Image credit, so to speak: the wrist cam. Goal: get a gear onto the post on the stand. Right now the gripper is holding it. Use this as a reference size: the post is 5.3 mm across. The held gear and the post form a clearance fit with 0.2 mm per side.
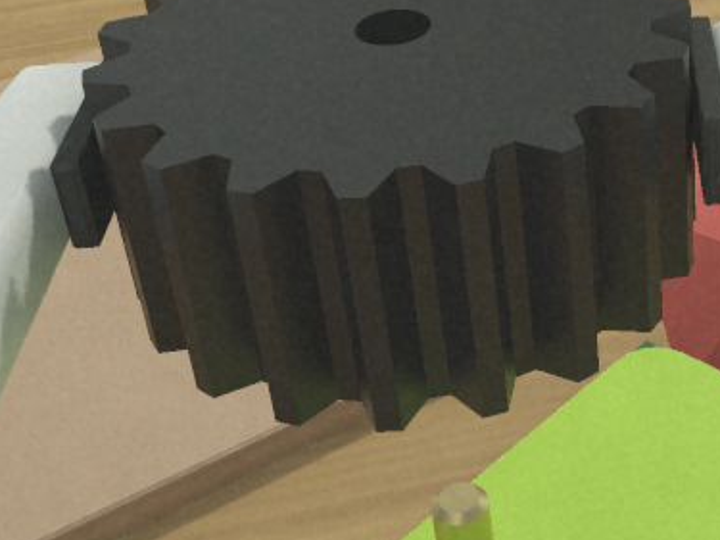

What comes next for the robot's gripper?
It's lined up and straight, so push it straight on.

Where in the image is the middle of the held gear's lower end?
[421, 238]

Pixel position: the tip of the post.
[459, 497]

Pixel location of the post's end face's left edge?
[438, 501]

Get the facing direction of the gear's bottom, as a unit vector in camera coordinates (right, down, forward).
[0.04, 0.85, 0.52]

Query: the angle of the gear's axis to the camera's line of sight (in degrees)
55

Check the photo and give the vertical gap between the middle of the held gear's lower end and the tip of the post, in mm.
29

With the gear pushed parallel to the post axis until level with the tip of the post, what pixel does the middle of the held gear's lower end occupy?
[457, 498]
